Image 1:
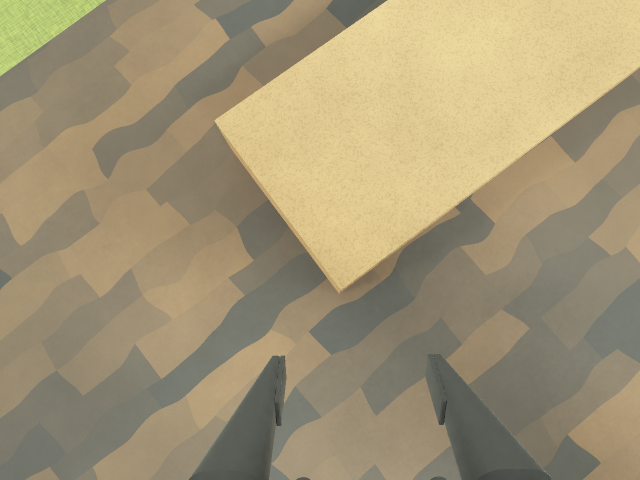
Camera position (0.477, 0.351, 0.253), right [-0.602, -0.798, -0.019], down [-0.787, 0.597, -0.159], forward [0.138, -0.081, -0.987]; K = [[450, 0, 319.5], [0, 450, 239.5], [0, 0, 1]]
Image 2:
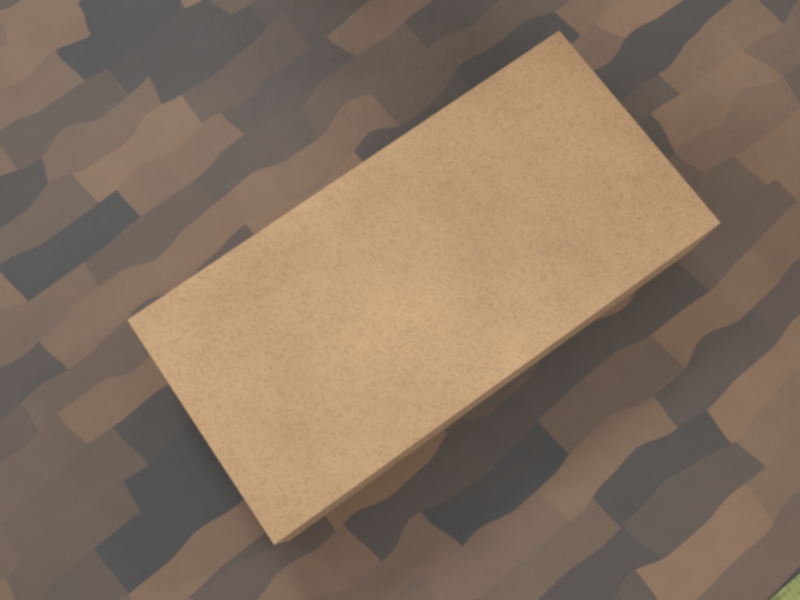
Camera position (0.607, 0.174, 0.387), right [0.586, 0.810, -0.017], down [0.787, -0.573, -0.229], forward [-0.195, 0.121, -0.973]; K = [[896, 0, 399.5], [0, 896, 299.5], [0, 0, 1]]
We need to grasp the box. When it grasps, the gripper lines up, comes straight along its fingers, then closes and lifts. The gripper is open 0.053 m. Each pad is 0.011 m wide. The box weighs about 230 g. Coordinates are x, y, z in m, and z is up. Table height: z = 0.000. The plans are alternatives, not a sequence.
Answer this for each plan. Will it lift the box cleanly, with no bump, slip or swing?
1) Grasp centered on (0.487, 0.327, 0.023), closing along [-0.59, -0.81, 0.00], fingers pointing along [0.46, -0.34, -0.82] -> No
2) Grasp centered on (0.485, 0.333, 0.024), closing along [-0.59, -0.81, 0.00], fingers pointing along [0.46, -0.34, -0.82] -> No
